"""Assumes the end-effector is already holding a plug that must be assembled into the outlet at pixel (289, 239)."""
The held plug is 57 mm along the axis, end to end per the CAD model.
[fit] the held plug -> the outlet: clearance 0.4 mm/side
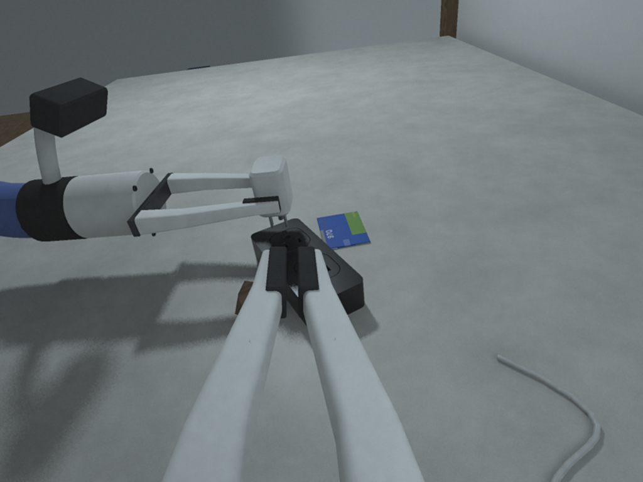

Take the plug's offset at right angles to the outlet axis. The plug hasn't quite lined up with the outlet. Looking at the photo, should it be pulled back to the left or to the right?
It should be pulled back to the right.
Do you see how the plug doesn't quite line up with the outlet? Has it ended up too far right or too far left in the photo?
It's ended up too far left.
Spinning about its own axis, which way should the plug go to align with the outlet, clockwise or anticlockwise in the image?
It should go anticlockwise.
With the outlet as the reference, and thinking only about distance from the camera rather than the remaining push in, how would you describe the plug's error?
Further from the camera than the target
